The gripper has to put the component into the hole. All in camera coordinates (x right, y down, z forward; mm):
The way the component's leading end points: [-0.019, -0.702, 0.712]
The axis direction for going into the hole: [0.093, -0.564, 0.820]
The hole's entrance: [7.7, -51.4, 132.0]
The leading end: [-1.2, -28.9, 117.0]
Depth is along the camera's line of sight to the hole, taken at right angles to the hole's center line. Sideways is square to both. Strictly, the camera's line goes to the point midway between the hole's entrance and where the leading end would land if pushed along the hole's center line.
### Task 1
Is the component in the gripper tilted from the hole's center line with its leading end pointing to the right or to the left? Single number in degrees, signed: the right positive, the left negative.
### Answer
-8
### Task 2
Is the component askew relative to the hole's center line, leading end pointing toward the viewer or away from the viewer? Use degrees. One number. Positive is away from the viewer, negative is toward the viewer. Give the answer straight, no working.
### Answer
-9
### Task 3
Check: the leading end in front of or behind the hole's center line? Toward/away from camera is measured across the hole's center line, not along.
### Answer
behind
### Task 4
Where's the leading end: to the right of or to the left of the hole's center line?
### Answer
left
